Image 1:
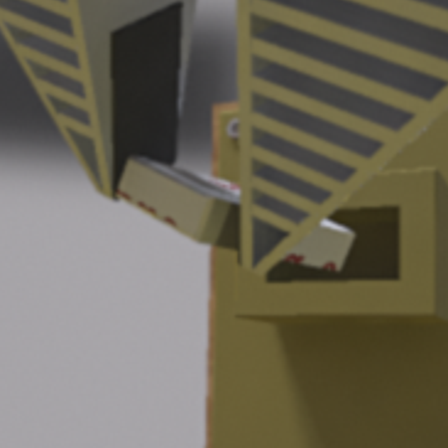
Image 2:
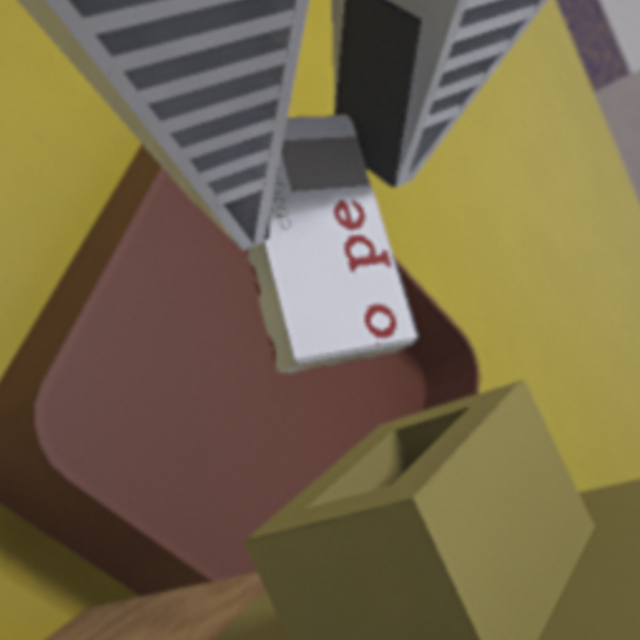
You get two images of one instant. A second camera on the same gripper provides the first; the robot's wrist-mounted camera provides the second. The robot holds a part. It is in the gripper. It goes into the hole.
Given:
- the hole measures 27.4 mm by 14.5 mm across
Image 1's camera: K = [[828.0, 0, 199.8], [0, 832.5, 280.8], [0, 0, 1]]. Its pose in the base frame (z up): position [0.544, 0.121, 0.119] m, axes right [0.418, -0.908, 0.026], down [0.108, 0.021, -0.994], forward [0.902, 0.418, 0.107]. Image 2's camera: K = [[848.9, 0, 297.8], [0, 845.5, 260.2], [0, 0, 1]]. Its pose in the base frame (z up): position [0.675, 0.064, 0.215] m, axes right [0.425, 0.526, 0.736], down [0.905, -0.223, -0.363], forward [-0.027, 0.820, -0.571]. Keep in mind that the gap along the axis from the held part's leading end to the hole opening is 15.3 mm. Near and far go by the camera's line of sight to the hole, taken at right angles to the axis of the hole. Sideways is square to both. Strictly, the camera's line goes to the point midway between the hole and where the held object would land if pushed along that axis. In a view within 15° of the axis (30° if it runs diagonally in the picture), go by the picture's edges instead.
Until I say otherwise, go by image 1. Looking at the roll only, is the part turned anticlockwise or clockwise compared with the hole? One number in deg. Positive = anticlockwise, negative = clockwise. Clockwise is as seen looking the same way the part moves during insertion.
-26.5
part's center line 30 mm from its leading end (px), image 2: (297, 172)
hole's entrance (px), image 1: (330, 245)
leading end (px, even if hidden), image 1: (307, 232)
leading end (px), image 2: (348, 357)
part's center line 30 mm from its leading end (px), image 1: (196, 205)
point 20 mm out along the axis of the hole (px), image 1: (299, 228)
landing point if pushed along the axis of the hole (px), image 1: (330, 244)
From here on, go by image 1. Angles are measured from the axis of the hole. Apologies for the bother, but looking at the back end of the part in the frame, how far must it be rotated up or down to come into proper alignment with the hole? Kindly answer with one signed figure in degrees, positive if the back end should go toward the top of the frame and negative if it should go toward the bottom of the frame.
+8.4°
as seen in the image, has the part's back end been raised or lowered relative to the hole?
it's been lowered.
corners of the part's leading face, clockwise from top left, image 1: (276, 200), (352, 236), (340, 266), (265, 228)
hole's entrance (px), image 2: (393, 454)
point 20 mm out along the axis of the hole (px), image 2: (334, 329)
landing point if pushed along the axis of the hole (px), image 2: (393, 453)
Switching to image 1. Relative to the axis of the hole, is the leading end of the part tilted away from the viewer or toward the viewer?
toward
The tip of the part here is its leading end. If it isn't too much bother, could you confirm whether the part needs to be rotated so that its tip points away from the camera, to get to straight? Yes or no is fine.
Yes
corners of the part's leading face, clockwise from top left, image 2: (283, 373), (298, 363), (411, 343), (393, 352)
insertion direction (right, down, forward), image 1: [0.42, 0.11, 0.90]
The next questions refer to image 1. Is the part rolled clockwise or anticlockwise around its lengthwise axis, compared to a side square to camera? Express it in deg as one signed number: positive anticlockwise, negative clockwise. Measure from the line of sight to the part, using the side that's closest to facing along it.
-10.0
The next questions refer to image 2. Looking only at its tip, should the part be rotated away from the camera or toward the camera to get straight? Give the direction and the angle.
Away from the camera, 14.5°
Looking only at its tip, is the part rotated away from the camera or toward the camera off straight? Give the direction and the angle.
Toward the camera, 14.5°
